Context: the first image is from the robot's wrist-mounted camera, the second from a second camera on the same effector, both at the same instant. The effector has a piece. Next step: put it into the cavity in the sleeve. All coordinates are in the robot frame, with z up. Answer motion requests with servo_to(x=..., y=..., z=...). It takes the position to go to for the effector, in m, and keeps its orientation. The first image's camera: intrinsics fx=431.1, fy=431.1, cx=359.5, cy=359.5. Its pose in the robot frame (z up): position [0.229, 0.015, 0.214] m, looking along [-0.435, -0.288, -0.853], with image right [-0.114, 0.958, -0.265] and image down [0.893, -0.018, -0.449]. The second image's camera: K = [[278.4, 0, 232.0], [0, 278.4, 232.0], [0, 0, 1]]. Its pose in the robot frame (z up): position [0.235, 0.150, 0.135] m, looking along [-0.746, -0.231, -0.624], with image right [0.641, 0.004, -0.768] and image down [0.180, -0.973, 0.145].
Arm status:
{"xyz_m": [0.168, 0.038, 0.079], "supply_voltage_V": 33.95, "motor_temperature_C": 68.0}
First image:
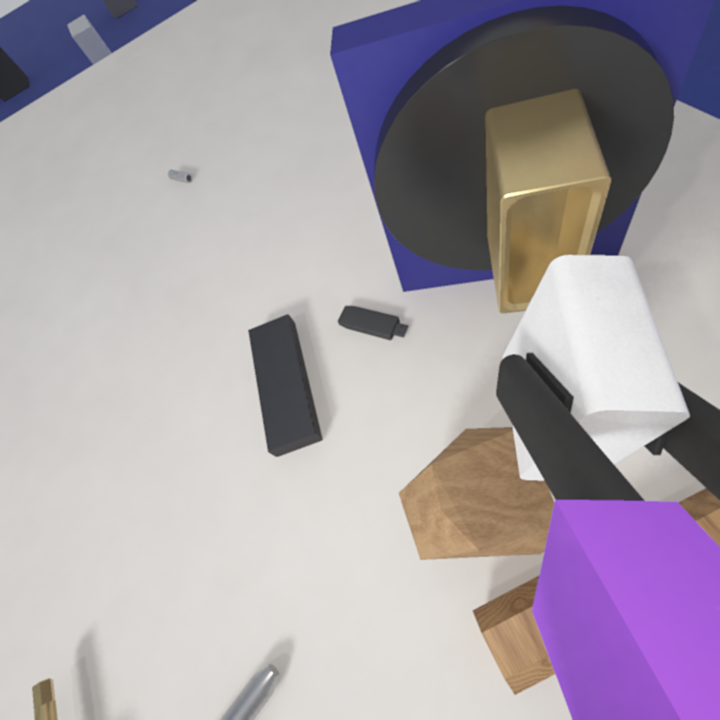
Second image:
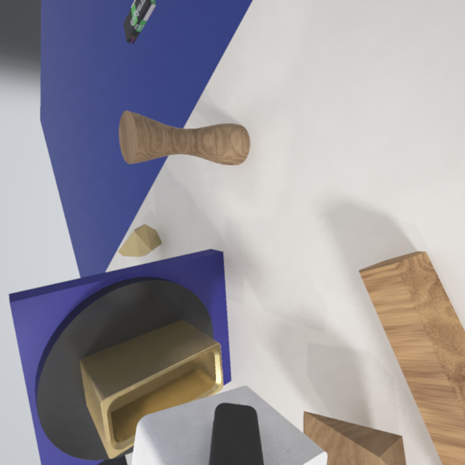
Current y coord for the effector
0.038
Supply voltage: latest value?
33.95 V
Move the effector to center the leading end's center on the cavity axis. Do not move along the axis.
servo_to(x=0.168, y=0.038, z=0.079)
